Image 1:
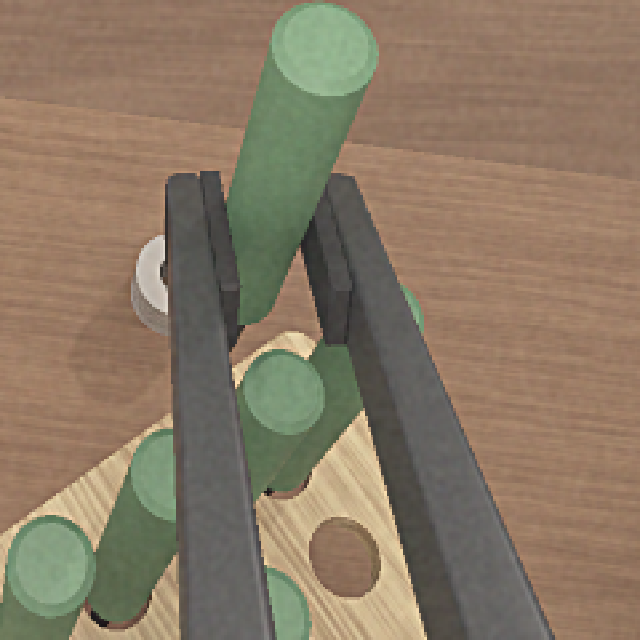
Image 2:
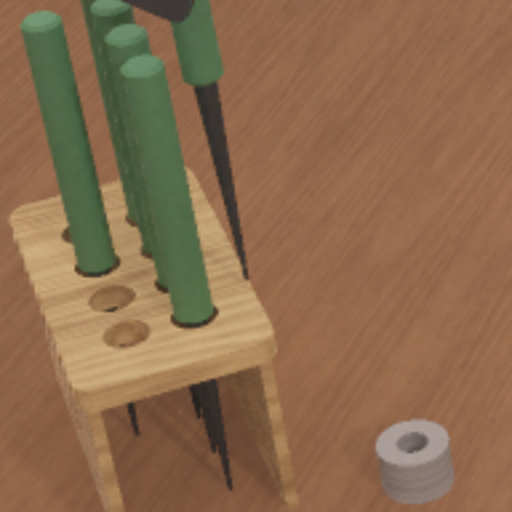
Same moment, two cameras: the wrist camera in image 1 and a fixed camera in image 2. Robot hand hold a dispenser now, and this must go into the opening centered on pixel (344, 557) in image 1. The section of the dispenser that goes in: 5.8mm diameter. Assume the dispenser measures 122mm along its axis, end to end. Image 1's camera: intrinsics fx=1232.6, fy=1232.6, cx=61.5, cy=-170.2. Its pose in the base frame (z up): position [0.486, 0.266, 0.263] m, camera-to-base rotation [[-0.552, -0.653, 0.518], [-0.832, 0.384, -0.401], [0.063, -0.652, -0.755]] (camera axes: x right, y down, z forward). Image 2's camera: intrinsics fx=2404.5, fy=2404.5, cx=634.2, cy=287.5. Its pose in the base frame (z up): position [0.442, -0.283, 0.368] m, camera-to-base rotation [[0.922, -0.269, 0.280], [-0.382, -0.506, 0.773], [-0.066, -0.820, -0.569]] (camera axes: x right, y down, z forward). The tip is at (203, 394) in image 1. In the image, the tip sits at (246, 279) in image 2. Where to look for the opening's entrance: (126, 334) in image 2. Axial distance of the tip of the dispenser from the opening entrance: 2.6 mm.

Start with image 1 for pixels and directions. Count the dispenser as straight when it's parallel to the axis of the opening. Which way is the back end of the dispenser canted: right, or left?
It's canted left.

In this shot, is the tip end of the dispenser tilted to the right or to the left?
It's tilted to the right.

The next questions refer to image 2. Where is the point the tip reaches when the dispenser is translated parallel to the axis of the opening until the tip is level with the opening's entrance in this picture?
(248, 288)

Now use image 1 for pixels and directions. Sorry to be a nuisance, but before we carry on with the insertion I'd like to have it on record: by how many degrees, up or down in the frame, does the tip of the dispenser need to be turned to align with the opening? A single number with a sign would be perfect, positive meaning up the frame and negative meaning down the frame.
-3°

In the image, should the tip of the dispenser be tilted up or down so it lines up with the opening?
down

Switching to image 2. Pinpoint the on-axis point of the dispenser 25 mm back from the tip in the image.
(227, 188)

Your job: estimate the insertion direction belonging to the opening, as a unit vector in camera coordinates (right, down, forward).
[0.07, 0.82, 0.57]

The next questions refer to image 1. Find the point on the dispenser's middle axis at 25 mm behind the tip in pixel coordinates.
(218, 351)

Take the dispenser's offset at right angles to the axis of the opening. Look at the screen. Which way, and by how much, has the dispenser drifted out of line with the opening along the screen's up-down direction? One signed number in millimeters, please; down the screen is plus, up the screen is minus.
-23.1 mm

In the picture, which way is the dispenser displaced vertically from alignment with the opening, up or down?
Up

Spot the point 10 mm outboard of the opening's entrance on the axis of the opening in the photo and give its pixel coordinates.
(360, 543)

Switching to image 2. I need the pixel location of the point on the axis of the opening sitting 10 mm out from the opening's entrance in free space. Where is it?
(118, 299)

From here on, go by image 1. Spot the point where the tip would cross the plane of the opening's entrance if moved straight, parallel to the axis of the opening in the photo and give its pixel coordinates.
(200, 398)

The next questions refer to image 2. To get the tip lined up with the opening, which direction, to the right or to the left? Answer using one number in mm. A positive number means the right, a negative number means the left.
-30.1

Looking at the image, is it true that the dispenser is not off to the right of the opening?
No

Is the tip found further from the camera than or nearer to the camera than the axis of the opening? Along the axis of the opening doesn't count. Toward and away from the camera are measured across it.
further

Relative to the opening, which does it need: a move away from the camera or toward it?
toward
